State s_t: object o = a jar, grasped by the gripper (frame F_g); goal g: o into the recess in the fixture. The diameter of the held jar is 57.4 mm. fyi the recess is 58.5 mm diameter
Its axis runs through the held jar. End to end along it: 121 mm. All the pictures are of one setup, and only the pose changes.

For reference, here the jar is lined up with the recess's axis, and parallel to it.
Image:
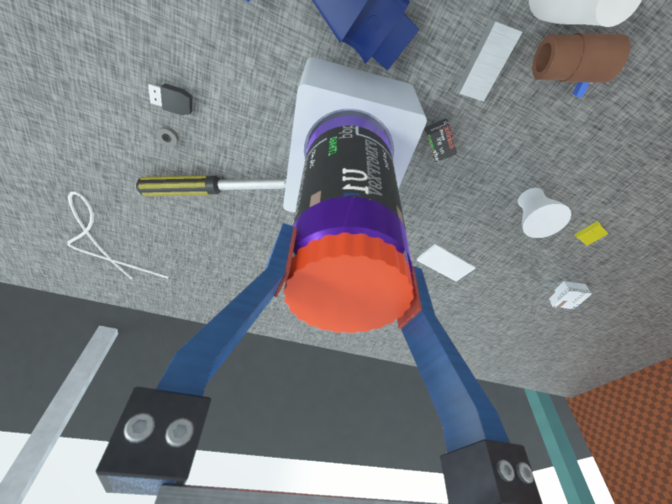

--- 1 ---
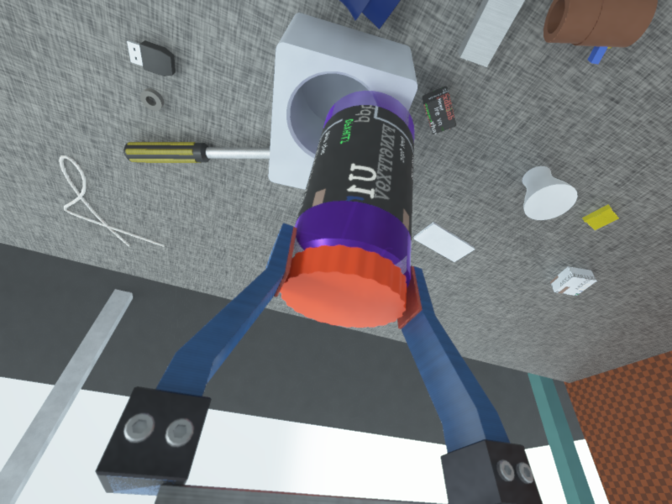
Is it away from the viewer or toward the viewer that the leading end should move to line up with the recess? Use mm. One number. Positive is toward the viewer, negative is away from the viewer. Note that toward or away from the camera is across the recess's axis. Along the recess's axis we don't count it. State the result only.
1.0
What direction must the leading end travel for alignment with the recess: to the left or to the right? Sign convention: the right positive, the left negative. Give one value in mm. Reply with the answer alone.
-22.8
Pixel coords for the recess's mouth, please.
(334, 123)
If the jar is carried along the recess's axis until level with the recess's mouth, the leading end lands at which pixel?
(369, 128)
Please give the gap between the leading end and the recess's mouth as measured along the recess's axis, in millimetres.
5.1 mm

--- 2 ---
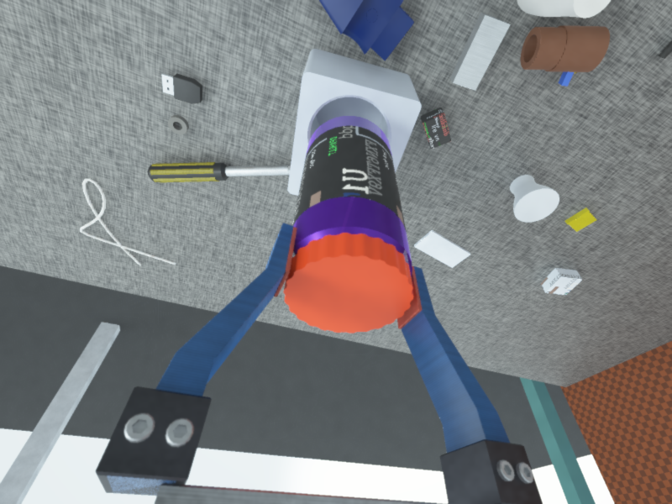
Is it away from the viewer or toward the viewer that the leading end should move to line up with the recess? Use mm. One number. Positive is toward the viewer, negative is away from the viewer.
-0.1
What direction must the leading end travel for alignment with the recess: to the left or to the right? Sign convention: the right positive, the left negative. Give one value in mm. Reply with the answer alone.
0.3
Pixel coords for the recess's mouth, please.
(349, 139)
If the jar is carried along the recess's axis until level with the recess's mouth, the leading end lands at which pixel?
(349, 138)
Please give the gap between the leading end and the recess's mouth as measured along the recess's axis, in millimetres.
25.9 mm

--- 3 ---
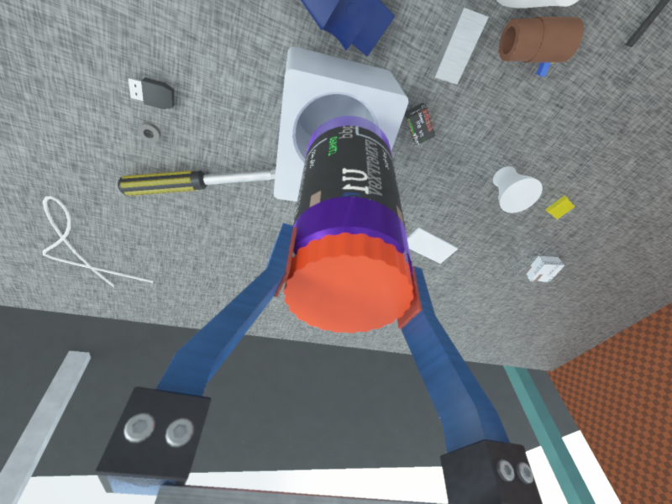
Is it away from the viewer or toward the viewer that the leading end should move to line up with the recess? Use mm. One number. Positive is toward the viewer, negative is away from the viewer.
5.4
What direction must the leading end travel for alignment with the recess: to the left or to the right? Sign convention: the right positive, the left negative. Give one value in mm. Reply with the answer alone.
-6.3
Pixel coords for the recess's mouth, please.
(336, 137)
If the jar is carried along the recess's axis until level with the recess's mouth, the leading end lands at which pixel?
(346, 143)
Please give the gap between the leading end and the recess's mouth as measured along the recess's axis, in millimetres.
19.7 mm

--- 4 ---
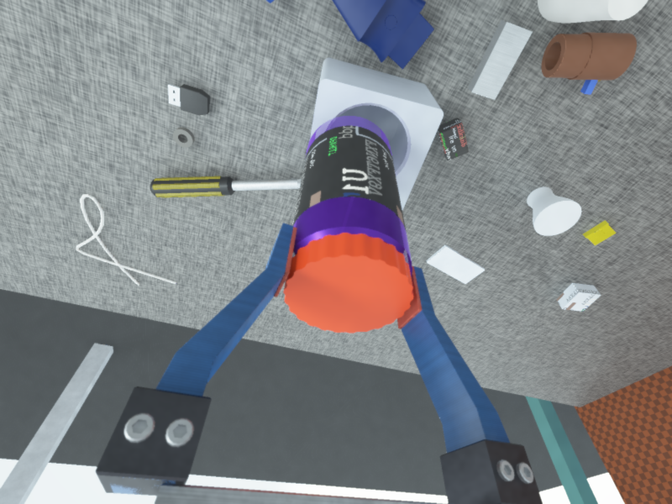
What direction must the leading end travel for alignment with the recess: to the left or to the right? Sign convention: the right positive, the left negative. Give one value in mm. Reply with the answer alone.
12.5
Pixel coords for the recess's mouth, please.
(366, 149)
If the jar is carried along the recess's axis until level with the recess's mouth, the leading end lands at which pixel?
(348, 151)
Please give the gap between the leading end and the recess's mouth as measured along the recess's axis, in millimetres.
8.3 mm
